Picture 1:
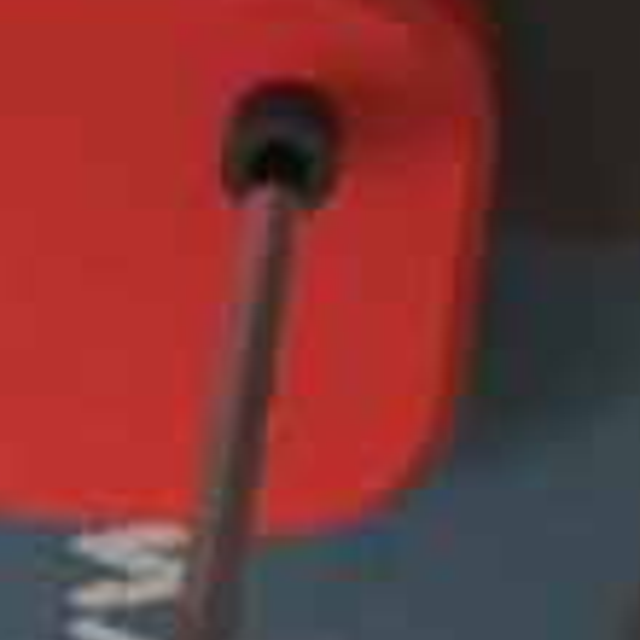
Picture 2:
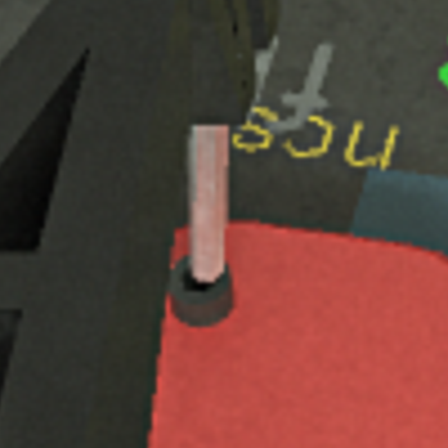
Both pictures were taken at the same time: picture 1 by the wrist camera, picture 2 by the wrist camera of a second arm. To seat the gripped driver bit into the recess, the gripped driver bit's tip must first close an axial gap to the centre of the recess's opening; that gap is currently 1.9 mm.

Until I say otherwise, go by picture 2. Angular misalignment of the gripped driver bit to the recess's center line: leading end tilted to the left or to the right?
Left
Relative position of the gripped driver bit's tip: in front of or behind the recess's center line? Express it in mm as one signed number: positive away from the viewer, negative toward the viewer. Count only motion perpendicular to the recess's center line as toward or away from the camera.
-0.4
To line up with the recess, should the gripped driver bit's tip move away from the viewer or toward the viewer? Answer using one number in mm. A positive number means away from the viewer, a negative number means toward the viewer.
0.4
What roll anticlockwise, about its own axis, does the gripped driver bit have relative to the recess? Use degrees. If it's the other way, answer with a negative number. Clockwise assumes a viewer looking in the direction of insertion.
2.4
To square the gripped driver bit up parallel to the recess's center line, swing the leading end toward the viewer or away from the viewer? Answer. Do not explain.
Toward
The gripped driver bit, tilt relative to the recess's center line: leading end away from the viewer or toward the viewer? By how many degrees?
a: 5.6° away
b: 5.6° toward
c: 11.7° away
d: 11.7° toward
a
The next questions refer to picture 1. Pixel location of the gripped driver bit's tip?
(275, 204)
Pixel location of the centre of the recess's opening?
(279, 169)
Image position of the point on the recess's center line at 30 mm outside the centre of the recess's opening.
(243, 521)
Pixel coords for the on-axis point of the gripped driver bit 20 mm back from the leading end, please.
(231, 471)
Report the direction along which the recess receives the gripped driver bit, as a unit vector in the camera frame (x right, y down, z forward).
[0.08, -0.69, 0.72]
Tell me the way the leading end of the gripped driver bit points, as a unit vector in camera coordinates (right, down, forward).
[0.13, -0.78, 0.61]
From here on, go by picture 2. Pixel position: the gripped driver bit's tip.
(206, 268)
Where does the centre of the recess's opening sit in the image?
(198, 278)
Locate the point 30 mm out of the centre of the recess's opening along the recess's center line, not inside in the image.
(162, 81)
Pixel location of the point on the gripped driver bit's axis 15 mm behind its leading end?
(208, 182)
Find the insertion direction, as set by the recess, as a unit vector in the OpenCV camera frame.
[0.03, 0.66, 0.75]
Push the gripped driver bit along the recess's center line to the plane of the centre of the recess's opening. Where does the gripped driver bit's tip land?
(208, 279)
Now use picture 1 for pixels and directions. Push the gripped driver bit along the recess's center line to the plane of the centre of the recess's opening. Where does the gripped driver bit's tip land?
(277, 185)
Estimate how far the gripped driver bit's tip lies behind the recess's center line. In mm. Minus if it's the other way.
1.0
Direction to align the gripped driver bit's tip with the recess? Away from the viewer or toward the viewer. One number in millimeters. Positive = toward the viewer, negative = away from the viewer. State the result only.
1.0
